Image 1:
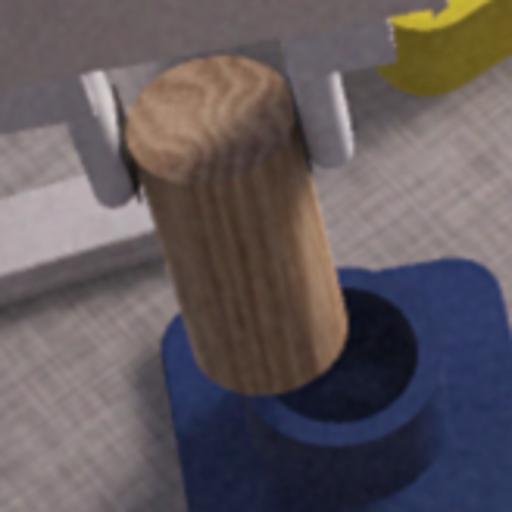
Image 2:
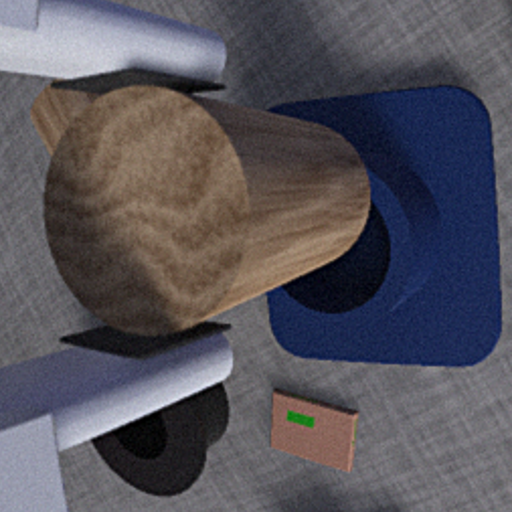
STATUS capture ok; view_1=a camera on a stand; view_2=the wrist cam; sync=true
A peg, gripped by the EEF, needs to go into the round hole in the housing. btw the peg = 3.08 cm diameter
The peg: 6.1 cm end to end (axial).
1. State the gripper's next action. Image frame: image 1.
Swing the peg's back end 3° right and 8° closer to the camera, pivoting on its leading end. Shift the peg 13.1 mm right. Then guide it straight in.
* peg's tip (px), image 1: (269, 332)
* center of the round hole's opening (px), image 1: (339, 354)
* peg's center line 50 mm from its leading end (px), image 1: (221, 160)
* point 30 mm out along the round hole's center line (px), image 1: (327, 274)
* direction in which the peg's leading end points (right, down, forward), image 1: [0.12, 0.55, 0.83]
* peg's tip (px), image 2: (298, 195)
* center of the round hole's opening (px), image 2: (325, 246)
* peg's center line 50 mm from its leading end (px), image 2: (178, 207)
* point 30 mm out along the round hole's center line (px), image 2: (257, 273)
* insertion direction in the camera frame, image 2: [0.40, -0.10, 0.91]
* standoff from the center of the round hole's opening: 11.9 mm
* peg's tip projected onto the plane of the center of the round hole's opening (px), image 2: (323, 190)
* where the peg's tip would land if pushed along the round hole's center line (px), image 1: (274, 363)
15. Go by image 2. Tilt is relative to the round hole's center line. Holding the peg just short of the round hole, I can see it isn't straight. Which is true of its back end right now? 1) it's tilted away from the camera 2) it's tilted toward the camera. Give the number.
2
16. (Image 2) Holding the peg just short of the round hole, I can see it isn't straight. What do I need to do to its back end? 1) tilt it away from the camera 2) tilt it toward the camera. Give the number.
1
